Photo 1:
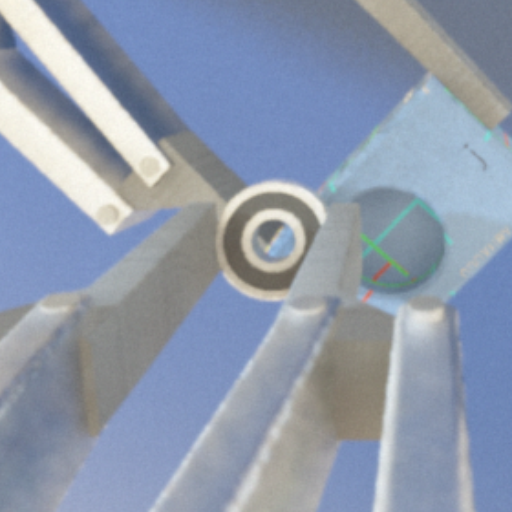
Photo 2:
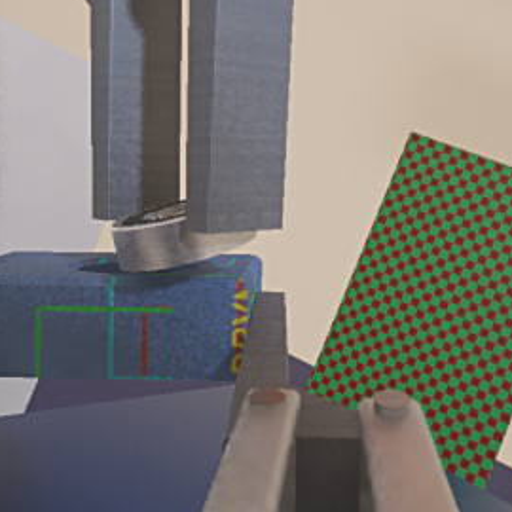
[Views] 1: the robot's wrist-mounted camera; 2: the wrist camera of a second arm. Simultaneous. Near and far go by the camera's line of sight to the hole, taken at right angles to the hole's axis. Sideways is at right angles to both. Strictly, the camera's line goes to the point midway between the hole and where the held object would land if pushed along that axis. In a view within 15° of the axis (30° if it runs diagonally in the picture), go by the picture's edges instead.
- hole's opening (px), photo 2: (140, 263)
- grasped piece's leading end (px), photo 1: (279, 235)
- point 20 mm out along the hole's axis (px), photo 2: (142, 152)
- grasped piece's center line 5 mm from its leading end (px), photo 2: (182, 218)
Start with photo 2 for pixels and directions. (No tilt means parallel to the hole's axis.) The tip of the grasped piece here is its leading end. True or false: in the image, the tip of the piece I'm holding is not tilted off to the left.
True
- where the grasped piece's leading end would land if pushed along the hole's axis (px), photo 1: (285, 226)
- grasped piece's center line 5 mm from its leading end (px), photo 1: (274, 239)
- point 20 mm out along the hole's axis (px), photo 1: (377, 289)
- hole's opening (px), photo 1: (388, 244)
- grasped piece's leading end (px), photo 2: (189, 249)
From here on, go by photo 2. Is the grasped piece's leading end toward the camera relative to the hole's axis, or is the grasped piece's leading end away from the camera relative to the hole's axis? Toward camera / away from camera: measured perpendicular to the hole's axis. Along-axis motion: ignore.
toward
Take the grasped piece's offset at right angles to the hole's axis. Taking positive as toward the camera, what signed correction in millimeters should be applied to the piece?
-19.5 mm
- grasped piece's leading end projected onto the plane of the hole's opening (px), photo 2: (188, 280)
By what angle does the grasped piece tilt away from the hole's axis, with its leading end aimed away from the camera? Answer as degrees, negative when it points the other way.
4
